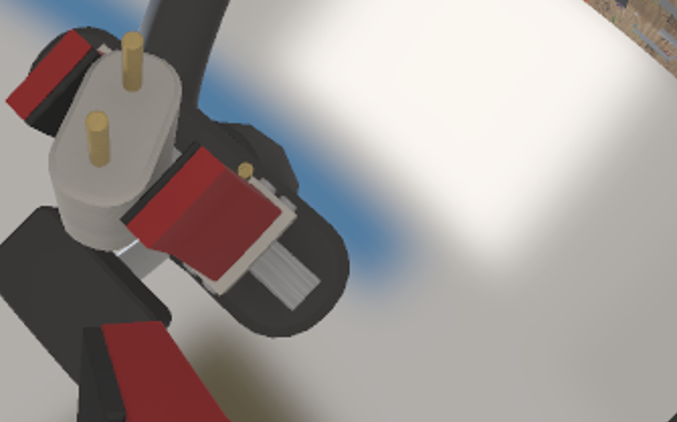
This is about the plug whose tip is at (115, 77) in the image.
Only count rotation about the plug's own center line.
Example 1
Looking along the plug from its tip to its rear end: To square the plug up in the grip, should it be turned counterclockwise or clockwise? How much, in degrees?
clockwise, 26 degrees
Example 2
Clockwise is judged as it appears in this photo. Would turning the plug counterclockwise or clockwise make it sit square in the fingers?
clockwise
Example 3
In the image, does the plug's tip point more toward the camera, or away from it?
toward
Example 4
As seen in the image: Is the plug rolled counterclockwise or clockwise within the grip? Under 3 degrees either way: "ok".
counterclockwise
